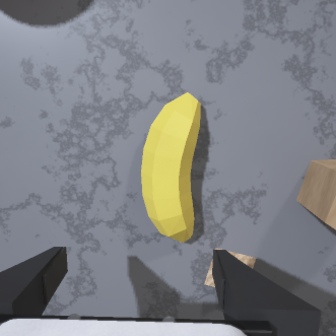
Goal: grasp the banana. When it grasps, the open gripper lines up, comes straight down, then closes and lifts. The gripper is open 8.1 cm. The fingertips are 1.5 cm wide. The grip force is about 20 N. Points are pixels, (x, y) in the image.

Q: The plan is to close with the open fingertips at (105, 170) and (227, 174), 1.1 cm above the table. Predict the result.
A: It's held firmly, and lifts cleanly.
